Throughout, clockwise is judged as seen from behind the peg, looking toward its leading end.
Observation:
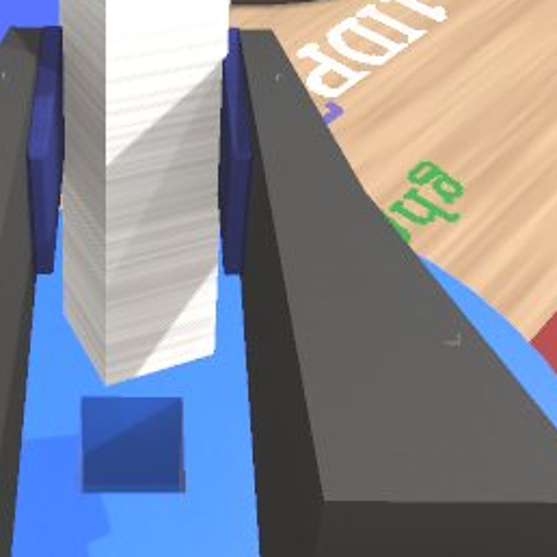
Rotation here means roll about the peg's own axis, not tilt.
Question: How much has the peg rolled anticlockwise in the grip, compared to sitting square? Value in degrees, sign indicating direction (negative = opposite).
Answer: 24
